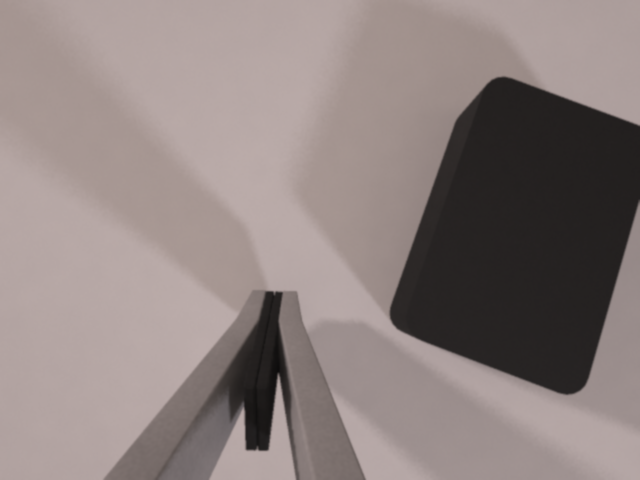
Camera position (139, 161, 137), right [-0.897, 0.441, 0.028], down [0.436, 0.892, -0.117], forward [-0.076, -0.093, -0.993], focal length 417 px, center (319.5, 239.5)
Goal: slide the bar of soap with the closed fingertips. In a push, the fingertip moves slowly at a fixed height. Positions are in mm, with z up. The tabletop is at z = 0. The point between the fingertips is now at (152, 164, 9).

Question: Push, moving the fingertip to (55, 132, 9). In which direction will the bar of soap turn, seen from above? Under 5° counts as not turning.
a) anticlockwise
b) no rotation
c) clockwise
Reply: c
